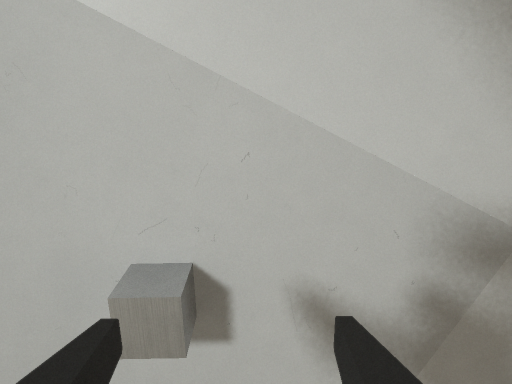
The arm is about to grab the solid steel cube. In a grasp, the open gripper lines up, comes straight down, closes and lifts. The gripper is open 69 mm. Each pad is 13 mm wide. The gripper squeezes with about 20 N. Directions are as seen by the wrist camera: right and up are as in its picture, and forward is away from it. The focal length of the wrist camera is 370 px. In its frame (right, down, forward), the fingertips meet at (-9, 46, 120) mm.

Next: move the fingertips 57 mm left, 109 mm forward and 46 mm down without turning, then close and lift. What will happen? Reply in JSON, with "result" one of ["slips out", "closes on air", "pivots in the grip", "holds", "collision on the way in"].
{"result": "holds"}

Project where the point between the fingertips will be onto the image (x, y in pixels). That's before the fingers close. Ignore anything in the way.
(148, 340)

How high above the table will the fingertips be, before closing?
27 mm

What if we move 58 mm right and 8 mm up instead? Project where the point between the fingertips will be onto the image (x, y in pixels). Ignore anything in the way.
(405, 308)

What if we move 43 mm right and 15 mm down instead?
(360, 380)
